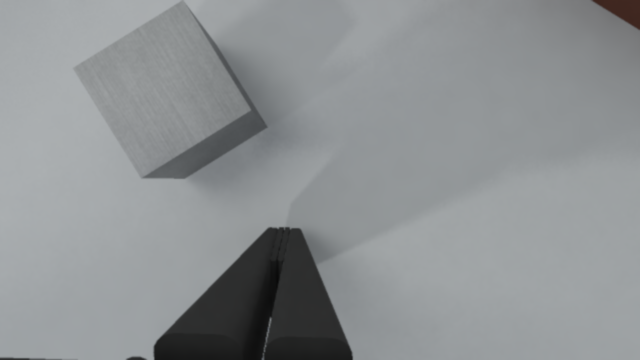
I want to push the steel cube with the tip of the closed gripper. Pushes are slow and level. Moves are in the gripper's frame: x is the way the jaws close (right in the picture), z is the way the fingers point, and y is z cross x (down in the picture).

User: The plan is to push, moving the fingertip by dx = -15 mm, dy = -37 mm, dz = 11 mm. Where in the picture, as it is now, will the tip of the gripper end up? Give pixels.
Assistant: (238, 127)

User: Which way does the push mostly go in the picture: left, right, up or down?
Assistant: up

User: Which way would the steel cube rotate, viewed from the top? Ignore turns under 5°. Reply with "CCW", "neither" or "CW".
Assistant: CCW

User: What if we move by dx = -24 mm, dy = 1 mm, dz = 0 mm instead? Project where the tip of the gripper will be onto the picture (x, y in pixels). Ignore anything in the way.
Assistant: (208, 253)
